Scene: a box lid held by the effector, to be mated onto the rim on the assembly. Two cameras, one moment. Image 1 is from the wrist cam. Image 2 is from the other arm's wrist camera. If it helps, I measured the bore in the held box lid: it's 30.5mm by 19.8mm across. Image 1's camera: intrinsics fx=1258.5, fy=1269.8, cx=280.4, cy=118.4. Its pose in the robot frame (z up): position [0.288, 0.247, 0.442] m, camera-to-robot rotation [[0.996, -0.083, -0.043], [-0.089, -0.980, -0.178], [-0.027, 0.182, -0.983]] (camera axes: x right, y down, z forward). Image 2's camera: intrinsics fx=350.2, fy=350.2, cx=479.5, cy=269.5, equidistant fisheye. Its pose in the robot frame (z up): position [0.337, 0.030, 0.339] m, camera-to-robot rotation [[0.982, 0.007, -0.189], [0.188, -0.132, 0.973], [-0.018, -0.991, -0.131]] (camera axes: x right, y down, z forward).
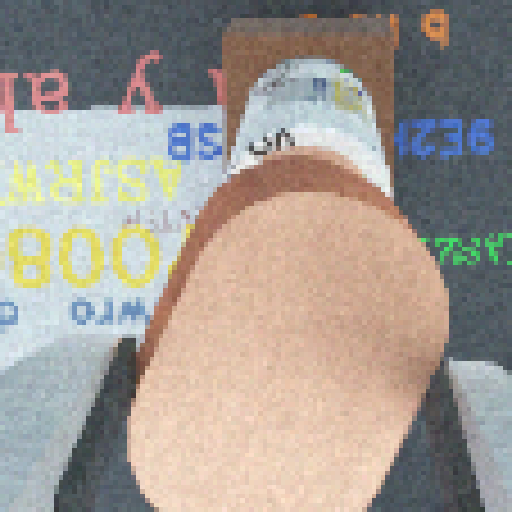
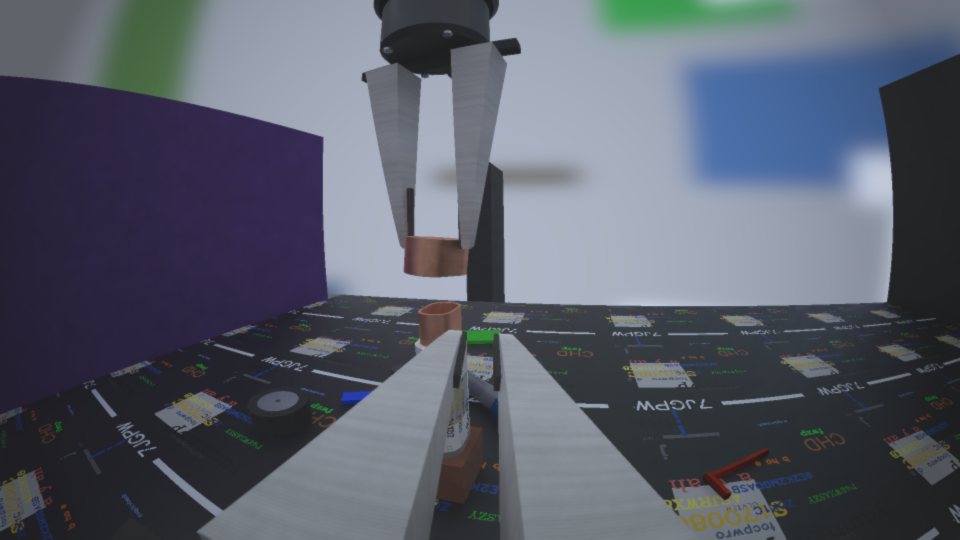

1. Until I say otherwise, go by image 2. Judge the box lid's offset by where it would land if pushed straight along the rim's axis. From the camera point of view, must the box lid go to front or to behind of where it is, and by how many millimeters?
To front, 4.0 mm
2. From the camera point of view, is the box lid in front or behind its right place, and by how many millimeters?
Behind, 4.0 mm
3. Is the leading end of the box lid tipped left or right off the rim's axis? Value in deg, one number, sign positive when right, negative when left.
-6
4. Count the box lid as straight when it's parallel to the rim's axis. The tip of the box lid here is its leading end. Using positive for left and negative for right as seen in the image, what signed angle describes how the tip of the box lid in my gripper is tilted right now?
6°
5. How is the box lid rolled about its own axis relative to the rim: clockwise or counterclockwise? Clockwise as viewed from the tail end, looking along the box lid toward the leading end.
clockwise
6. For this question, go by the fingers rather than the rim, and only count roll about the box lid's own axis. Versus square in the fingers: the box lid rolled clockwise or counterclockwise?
clockwise
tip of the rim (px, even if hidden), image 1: (305, 291)
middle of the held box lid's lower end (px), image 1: (276, 317)
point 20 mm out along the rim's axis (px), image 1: (304, 352)
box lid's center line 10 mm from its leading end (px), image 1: (282, 348)
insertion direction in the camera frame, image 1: [0.03, -0.18, 0.98]
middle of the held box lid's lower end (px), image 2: (435, 272)
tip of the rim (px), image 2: (440, 308)
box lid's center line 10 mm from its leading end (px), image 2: (437, 253)
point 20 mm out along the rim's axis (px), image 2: (438, 270)
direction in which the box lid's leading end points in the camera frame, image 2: [-0.08, 0.99, 0.12]
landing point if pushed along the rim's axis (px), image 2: (437, 306)
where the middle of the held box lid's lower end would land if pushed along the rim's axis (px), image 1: (281, 267)
